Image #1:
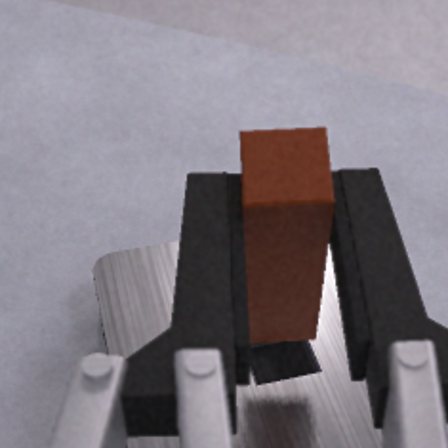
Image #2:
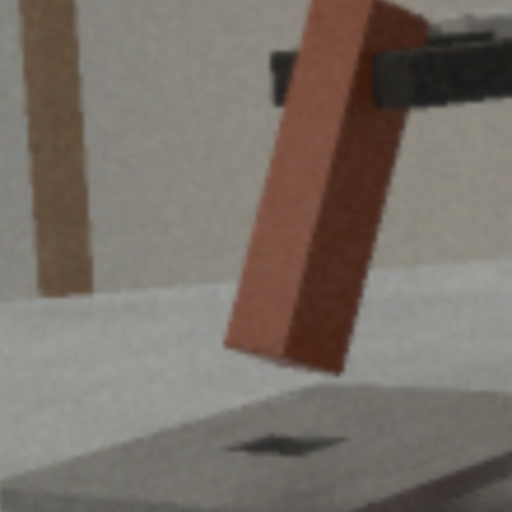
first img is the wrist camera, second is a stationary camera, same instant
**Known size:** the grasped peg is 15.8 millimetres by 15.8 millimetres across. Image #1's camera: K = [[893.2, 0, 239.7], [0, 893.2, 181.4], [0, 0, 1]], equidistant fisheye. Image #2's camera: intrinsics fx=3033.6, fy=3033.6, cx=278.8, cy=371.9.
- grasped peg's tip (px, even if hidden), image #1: (280, 311)
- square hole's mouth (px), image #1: (279, 354)
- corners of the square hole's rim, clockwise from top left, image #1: (241, 337), (300, 326), (319, 370), (257, 383)
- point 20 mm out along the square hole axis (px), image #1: (281, 298)
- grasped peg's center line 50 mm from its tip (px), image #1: (284, 213)
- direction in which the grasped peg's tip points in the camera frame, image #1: [0.03, 0.51, 0.86]
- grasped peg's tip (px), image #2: (282, 362)
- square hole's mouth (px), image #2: (287, 444)
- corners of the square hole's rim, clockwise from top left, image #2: (225, 450), (275, 433), (347, 439), (299, 455)
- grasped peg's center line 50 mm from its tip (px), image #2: (349, 99)
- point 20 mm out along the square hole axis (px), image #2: (281, 336)
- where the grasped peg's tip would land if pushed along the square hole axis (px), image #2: (286, 444)
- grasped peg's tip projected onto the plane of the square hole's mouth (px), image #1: (279, 353)
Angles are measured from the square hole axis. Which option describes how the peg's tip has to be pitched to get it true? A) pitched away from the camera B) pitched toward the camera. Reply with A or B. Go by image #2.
A
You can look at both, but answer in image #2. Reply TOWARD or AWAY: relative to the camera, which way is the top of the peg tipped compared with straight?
AWAY
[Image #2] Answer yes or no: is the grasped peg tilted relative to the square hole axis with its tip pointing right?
no
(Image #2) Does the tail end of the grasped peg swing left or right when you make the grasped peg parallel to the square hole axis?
left
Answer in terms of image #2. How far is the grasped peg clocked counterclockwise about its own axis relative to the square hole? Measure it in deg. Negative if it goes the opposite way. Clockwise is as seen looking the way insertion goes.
-12.7
